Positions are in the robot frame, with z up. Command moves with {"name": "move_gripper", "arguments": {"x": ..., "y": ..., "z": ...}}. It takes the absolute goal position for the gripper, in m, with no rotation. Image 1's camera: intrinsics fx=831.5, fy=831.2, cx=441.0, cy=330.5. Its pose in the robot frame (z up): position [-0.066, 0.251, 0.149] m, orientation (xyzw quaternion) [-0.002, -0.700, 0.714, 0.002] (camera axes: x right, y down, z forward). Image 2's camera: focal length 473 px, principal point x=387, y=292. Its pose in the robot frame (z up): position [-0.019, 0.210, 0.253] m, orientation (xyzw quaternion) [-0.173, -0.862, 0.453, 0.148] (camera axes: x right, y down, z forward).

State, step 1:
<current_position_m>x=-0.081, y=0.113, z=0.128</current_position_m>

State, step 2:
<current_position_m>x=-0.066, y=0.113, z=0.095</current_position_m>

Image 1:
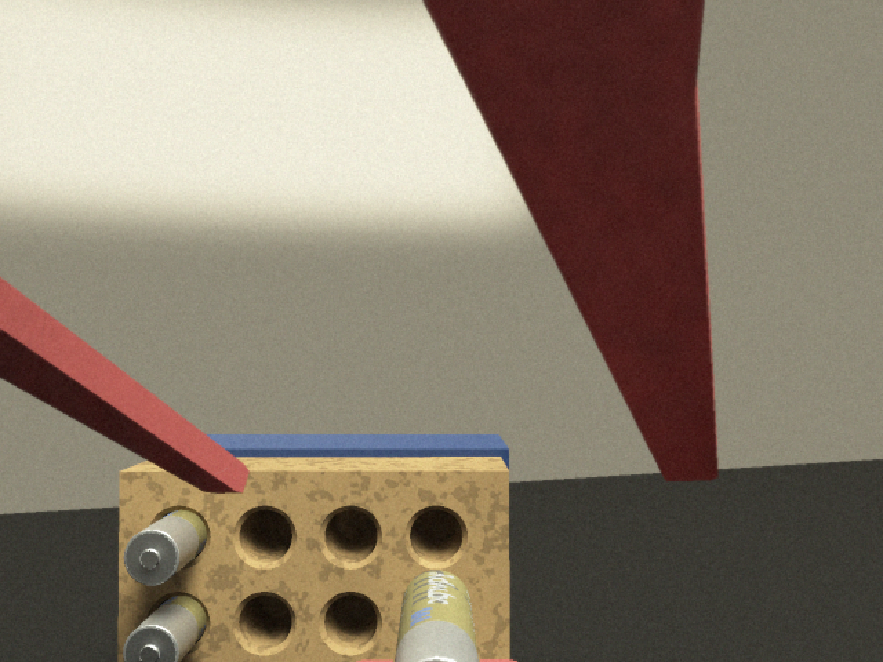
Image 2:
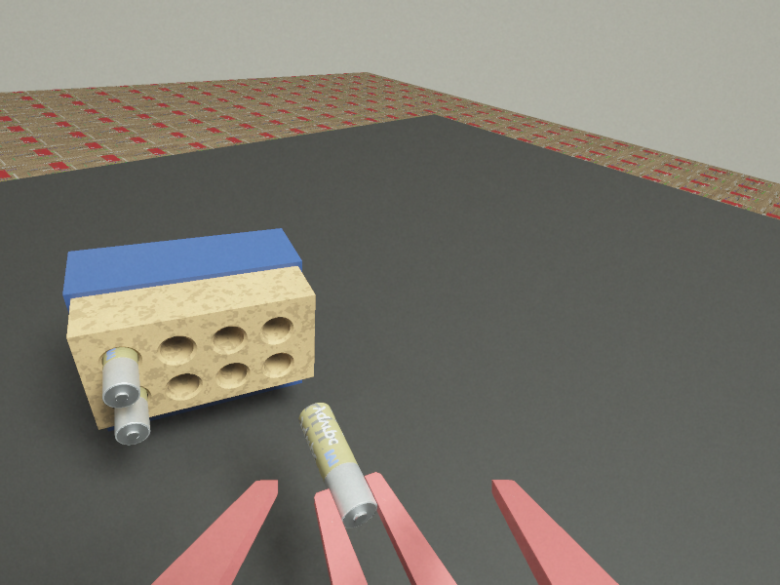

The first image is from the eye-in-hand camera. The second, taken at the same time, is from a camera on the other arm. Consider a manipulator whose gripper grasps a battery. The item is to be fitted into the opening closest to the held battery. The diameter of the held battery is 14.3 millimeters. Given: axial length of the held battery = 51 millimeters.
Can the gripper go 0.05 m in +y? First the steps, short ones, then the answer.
Now at x=-0.066, y=0.113, z=0.095
Move by x=0.000, y=0.050, z=0.000
x: -0.066 + 0.000 = -0.066
y: 0.113 + 0.050 = 0.163
z: 0.095 + 0.000 = 0.095
Final answer: {"name": "move_gripper", "arguments": {"x": -0.066, "y": 0.163, "z": 0.095}}

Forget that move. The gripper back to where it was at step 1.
{"name": "move_gripper", "arguments": {"x": -0.081, "y": 0.113, "z": 0.128}}

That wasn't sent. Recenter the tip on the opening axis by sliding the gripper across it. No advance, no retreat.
{"name": "move_gripper", "arguments": {"x": -0.066, "y": 0.113, "z": 0.095}}
